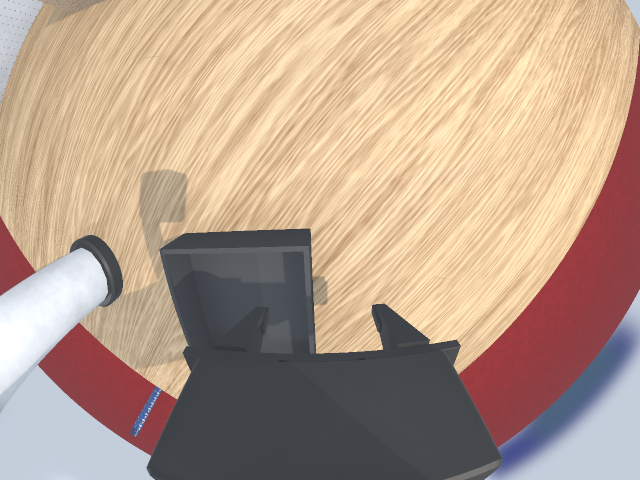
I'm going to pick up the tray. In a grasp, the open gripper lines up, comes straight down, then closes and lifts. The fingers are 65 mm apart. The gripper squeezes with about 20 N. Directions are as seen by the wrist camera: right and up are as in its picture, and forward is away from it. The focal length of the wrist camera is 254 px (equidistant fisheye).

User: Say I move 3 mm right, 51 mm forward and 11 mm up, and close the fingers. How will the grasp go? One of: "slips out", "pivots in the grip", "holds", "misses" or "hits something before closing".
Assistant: holds
